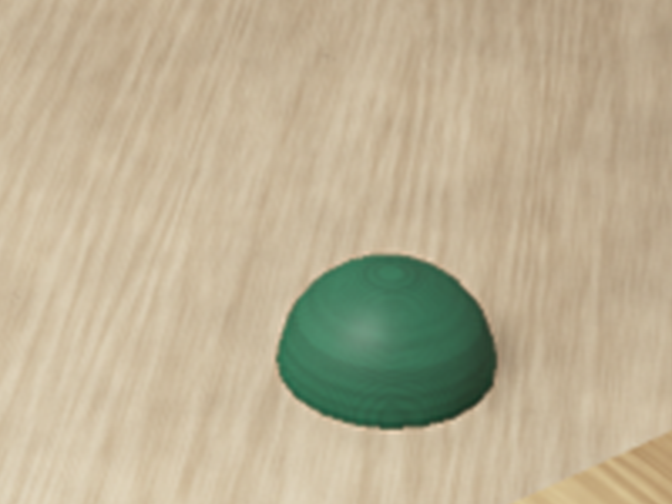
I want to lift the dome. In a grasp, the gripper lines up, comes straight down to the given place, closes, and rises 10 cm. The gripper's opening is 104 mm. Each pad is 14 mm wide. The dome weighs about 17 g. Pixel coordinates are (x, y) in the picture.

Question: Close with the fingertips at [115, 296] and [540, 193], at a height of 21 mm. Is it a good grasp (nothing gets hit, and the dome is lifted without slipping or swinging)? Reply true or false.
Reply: false
